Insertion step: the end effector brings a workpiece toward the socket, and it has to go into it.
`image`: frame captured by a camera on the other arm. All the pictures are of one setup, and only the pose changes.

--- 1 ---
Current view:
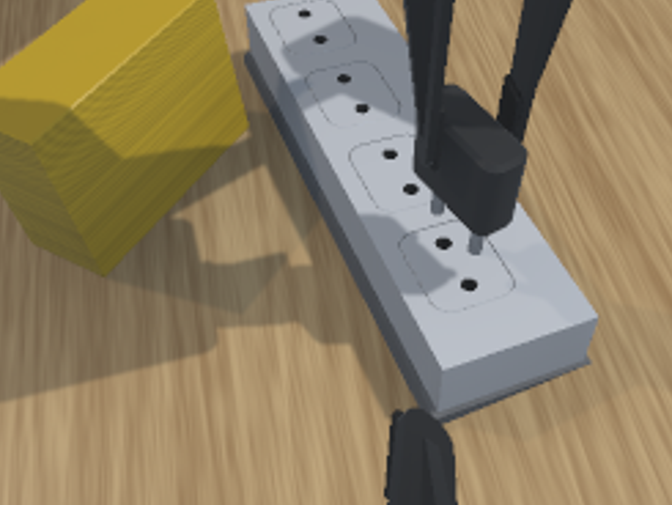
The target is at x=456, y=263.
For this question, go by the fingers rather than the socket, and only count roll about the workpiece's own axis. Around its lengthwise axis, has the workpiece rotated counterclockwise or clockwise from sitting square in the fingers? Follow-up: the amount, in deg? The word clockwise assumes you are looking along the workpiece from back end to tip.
20° counterclockwise
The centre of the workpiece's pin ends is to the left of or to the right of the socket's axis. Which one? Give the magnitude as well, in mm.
1 mm left
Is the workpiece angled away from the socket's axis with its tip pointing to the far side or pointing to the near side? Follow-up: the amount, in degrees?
3° to the far side
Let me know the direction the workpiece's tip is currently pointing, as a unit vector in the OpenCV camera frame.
[-0.08, 0.56, 0.83]

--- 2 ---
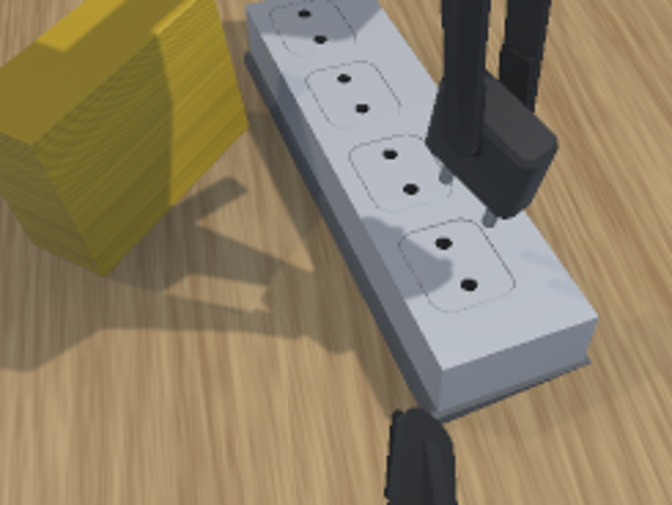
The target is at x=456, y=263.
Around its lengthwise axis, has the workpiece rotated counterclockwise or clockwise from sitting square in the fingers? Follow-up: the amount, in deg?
1° counterclockwise
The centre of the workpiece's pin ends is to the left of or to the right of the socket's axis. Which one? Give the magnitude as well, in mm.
1 mm right
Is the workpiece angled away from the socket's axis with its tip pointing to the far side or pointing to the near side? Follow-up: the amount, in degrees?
14° to the far side
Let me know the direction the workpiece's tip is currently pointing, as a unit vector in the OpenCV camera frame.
[-0.16, 0.39, 0.91]

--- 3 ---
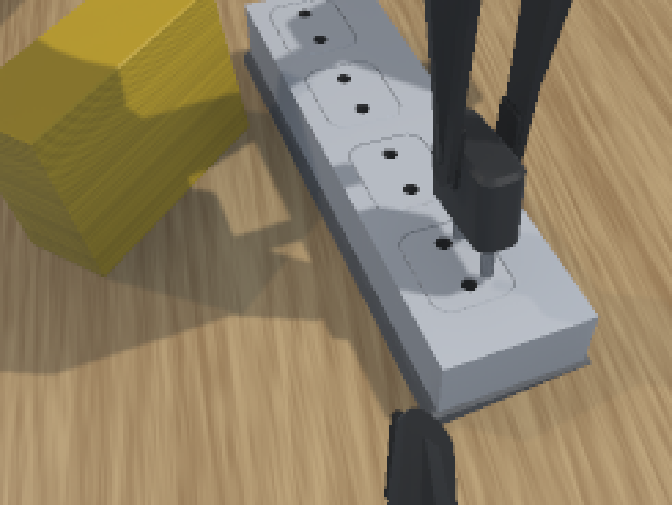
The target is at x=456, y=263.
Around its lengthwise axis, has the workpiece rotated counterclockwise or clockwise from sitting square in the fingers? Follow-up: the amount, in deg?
1° counterclockwise
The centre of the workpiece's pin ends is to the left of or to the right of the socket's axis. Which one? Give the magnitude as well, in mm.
5 mm right
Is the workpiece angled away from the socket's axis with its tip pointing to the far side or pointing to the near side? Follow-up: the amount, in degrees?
2° to the near side
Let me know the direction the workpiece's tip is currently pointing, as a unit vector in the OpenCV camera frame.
[0.00, 0.65, 0.76]

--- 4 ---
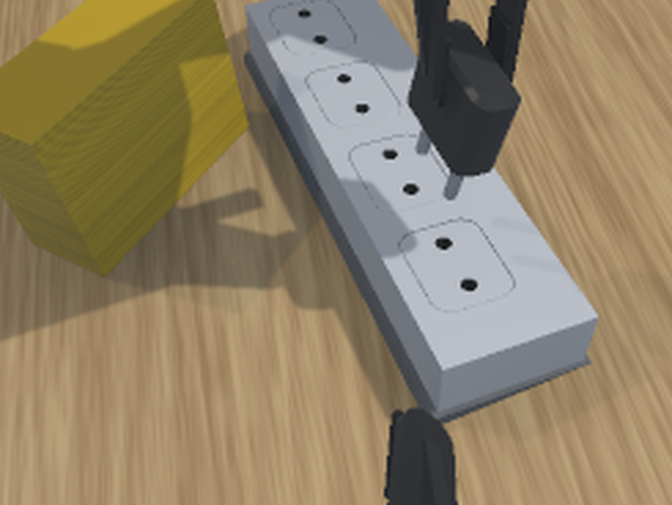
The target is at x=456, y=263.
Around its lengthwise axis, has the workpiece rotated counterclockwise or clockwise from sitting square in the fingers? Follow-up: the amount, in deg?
3° counterclockwise
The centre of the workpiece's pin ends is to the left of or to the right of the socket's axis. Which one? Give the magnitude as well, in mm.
9 mm left
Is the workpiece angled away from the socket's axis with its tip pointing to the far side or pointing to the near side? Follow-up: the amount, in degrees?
3° to the far side
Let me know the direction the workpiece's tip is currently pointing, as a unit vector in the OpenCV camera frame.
[-0.24, 0.54, 0.81]

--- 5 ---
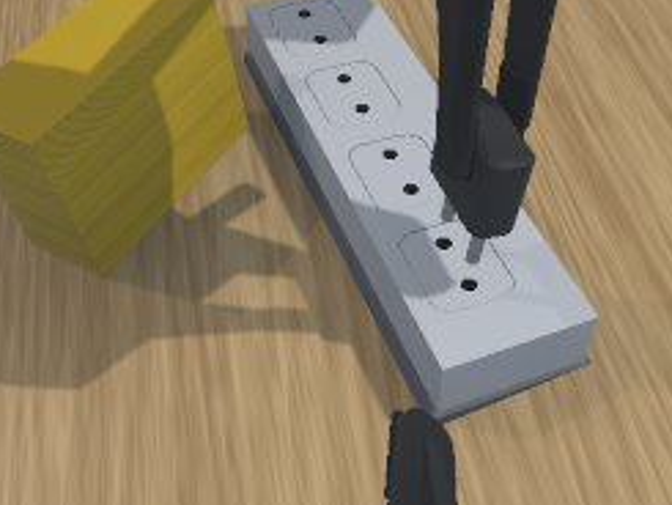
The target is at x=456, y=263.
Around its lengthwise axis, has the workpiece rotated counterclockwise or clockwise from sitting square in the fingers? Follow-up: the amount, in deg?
26° clockwise
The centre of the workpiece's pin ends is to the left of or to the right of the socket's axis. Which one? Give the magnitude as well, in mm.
0 mm
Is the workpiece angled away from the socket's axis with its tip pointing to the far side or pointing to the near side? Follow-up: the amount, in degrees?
4° to the near side
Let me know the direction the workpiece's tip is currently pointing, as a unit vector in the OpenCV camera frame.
[-0.17, 0.64, 0.75]

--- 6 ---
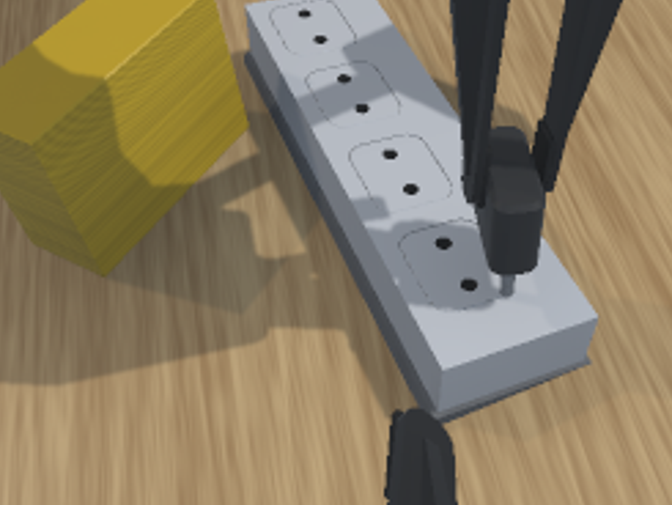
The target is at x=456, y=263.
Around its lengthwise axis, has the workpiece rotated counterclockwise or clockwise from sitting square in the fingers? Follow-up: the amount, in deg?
7° clockwise
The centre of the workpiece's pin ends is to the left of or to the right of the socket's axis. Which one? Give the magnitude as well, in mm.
14 mm right
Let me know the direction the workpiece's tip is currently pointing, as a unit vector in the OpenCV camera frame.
[0.01, 0.61, 0.79]
